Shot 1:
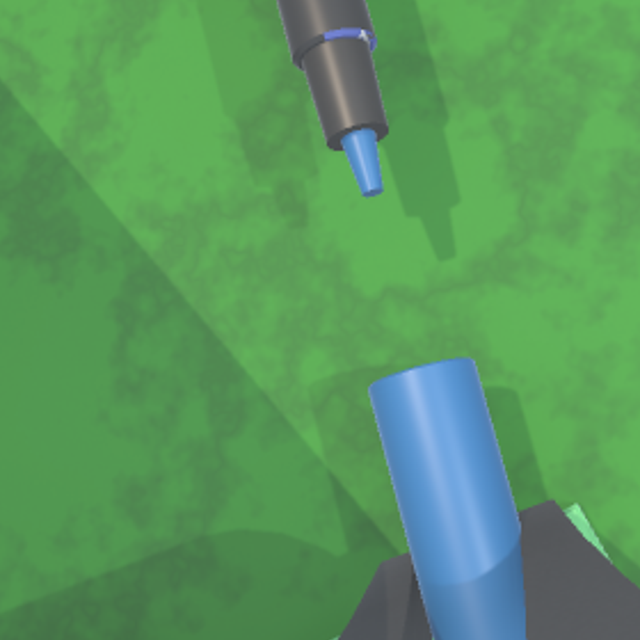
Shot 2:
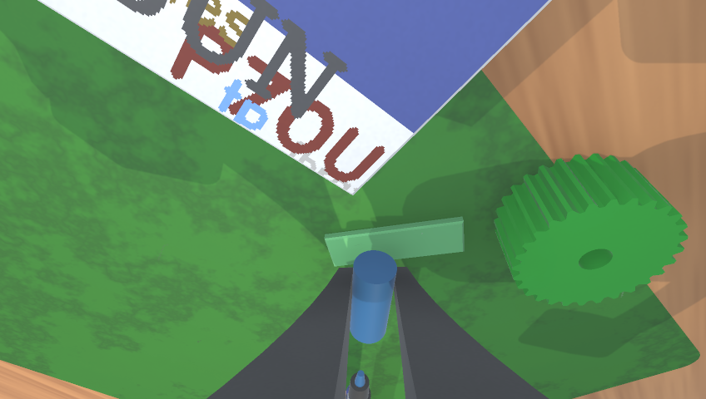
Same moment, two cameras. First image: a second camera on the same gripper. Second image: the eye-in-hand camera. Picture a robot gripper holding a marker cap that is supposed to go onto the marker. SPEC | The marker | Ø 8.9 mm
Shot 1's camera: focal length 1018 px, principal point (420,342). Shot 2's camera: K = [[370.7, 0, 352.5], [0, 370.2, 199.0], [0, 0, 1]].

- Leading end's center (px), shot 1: (420,373)
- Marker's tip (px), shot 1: (373,192)
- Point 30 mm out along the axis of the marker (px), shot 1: (435,425)
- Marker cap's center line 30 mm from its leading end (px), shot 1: (483,606)
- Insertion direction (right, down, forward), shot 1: [-0.26, -0.95, 0.17]
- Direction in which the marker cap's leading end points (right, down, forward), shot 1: [-0.26, -0.95, 0.17]
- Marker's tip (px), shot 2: (360,373)
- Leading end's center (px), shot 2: (367,326)
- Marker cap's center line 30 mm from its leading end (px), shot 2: (373,277)
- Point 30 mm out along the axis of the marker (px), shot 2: (365,334)
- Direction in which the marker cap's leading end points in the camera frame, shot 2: [-0.04, 0.77, 0.64]
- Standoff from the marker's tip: 2.2 cm
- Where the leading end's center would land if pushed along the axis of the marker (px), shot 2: (364,355)
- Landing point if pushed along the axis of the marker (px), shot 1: (377,211)
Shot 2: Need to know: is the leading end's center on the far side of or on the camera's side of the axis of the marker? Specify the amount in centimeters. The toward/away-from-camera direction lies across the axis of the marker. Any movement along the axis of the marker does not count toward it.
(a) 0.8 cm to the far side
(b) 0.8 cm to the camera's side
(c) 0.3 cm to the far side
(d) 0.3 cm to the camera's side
a
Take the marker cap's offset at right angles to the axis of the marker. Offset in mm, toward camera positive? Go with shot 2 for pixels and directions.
-8 mm
